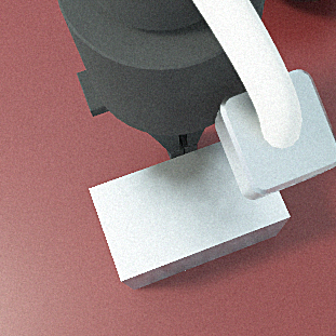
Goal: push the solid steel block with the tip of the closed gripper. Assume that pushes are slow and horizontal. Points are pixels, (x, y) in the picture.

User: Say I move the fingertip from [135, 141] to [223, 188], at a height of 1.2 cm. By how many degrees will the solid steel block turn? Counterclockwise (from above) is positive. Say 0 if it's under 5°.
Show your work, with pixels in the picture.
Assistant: In the picture, it goes mostly right.
The center of mass is at [189, 214]. Projected to the push's height, it's at [190, 219].
The push's line passes above the center of mass.
Pushing right, above the center of mass, turns it clockwise.
Answer: -22
